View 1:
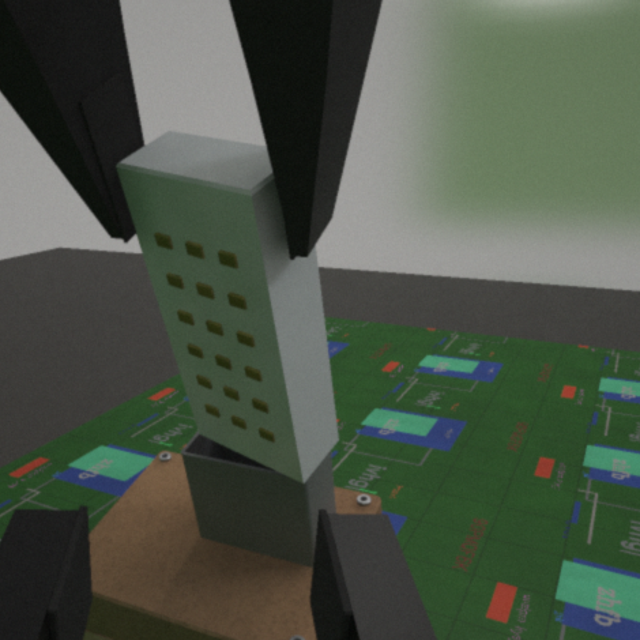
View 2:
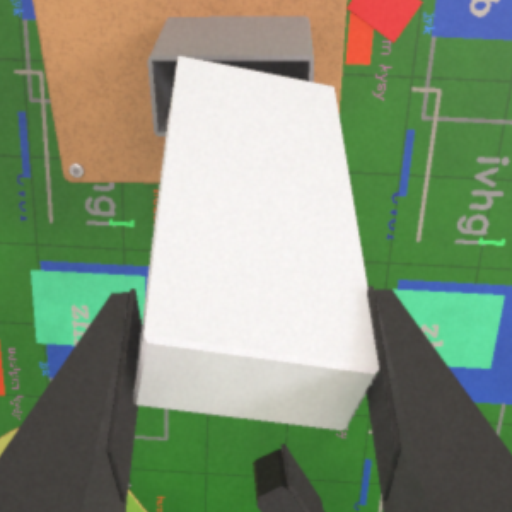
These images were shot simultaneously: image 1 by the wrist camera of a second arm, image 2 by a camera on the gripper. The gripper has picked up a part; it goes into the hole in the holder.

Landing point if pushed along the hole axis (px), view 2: (249, 98)
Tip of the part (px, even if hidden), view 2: (249, 103)
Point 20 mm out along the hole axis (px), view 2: (226, 126)
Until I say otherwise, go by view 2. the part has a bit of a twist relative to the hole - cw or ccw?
cw
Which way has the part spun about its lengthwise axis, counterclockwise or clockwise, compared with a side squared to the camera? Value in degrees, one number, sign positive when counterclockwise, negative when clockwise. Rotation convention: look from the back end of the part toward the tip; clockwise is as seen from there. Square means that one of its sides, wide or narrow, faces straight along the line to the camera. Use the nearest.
-13
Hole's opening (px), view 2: (231, 97)
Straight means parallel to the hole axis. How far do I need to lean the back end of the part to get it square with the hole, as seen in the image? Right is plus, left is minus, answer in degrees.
-4°
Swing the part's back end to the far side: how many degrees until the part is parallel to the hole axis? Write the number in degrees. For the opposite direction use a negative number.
-10
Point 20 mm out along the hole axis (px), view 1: (246, 393)
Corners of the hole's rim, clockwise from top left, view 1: (213, 416), (326, 437), (303, 476), (184, 451)
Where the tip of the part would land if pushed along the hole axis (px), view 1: (268, 447)
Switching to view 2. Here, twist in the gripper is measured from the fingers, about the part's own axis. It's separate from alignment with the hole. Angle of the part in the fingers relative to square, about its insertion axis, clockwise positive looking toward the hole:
+13°
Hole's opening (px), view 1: (254, 444)
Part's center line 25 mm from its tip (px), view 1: (255, 381)
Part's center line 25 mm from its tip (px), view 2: (249, 157)
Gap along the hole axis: 3.6 mm
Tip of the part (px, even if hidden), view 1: (267, 438)
